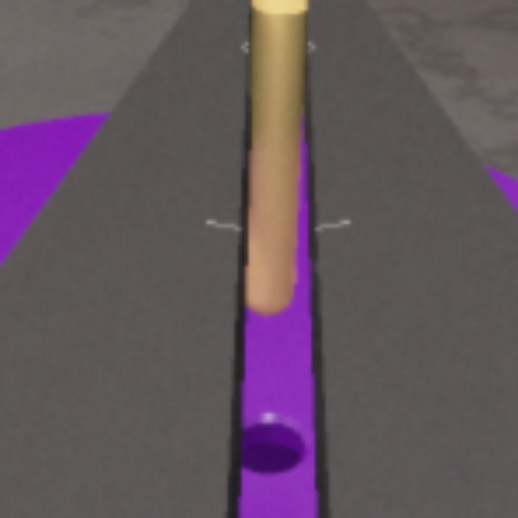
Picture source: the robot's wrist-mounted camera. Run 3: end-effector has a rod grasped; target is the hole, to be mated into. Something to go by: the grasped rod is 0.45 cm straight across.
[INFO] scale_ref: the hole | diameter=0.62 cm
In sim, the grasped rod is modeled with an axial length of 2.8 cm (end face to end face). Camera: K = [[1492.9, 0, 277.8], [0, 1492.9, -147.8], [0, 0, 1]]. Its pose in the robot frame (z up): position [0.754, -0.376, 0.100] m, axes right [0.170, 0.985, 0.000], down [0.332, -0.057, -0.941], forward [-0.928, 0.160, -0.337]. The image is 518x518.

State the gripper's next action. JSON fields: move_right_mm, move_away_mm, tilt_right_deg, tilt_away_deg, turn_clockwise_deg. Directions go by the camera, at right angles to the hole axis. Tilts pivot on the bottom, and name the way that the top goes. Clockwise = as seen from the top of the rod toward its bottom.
{"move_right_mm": 0.1, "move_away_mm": -3.1, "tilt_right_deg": -2, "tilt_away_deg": -3, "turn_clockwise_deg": 0}

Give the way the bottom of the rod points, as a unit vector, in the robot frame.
[0.05, -0.05, -1.00]

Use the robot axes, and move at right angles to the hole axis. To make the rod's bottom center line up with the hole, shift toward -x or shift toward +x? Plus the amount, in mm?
+x, 3 mm

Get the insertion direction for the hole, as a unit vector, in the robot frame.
[0.00, 0.00, -1.00]
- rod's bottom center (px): (266, 311)
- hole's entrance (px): (268, 442)
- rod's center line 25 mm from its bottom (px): (278, 38)
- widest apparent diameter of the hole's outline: 73 px
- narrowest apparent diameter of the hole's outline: 52 px
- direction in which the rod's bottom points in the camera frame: [-0.04, 0.96, 0.28]
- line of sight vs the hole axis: 49 degrees
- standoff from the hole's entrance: 11 mm
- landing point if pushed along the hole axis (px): (267, 417)
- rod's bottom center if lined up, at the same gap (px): (268, 334)
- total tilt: 4 degrees
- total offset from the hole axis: 3 mm
